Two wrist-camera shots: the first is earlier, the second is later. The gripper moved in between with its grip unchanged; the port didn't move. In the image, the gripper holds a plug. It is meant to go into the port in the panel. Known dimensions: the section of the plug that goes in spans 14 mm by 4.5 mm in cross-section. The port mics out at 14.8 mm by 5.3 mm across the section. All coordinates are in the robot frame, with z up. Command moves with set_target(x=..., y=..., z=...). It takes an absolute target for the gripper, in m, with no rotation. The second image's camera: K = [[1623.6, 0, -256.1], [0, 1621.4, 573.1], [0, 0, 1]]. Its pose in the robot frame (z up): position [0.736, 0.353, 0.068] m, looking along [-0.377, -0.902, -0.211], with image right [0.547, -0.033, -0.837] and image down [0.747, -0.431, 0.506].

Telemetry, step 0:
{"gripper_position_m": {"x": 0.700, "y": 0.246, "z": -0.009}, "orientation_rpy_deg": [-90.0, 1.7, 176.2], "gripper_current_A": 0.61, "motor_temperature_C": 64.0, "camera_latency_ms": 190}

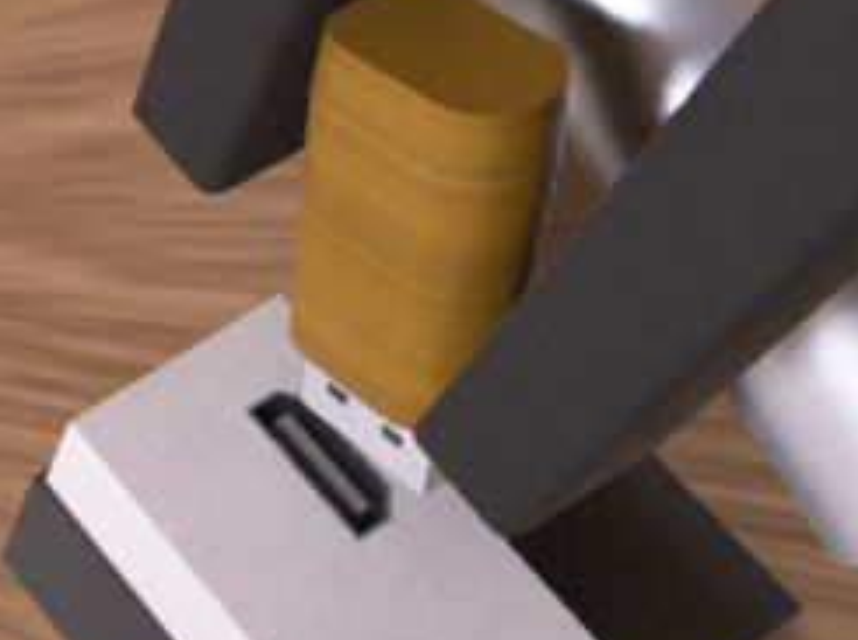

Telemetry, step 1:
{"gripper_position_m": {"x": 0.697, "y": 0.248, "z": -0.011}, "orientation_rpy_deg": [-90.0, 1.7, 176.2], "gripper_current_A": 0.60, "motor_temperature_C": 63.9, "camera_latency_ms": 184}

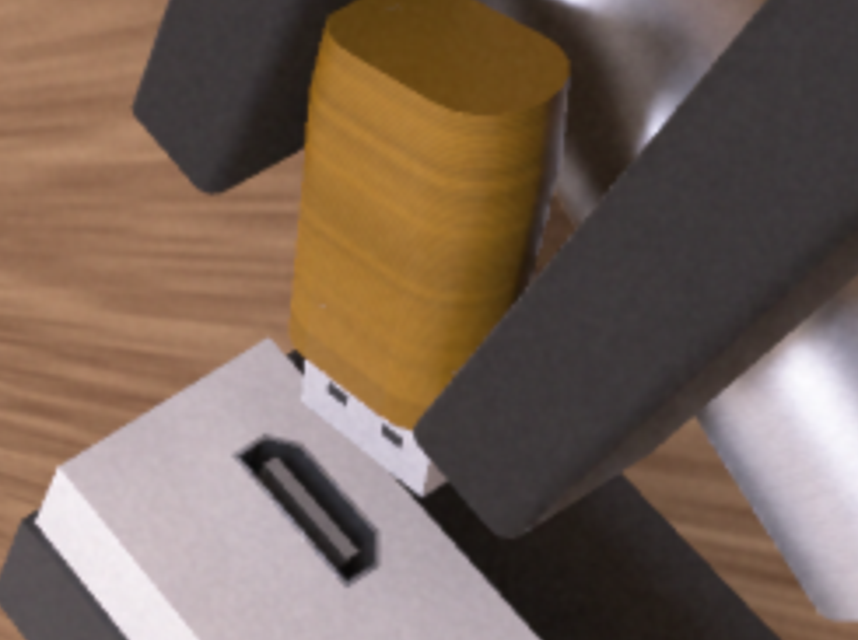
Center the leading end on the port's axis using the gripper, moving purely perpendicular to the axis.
set_target(x=0.697, y=0.248, z=-0.008)
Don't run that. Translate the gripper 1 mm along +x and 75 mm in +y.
set_target(x=0.698, y=0.323, z=-0.011)
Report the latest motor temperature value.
63.9 C
